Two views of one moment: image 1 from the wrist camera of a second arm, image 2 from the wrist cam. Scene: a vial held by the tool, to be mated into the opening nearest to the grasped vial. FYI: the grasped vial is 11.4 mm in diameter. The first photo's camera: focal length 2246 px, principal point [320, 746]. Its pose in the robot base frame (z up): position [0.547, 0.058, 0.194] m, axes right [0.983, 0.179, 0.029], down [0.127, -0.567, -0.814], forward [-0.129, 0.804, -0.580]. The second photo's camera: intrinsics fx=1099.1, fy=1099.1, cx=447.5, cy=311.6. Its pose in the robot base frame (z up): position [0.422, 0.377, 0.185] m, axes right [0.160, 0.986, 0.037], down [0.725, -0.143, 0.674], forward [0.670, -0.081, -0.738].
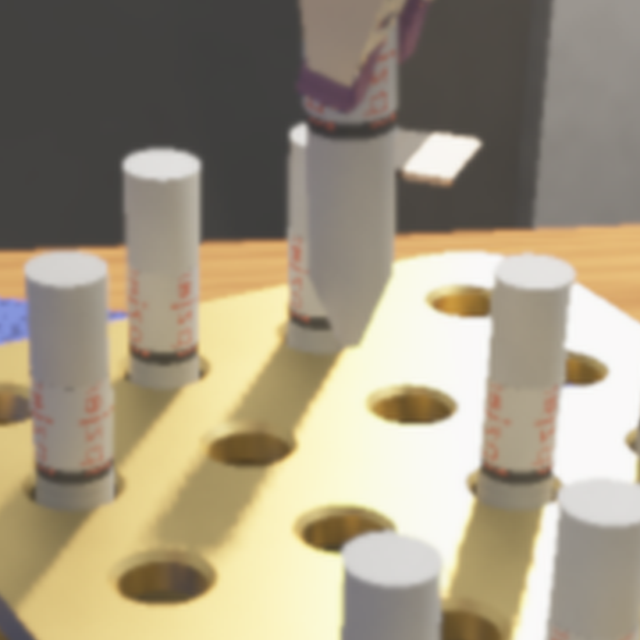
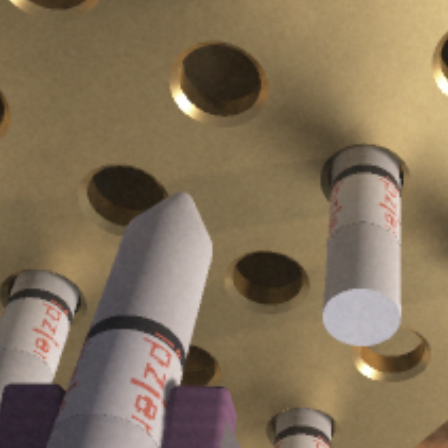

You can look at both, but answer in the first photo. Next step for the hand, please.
Swing the vial's back end 2° right, pivoting on its tip. Shift the vial 2 mm away from the camera. Then push it straight in.
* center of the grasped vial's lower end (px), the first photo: [351, 345]
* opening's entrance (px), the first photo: [345, 529]
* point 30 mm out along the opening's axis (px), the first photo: [353, 335]
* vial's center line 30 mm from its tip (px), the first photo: [350, 128]
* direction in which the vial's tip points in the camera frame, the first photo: [0.01, 0.80, 0.59]
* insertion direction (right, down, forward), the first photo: [-0.03, 0.81, 0.58]
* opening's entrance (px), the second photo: [219, 85]
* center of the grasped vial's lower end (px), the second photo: [182, 200]
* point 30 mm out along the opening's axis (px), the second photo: [193, 201]
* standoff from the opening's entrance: 29 mm
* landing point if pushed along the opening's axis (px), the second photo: [208, 87]
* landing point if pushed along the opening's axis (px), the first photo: [343, 535]
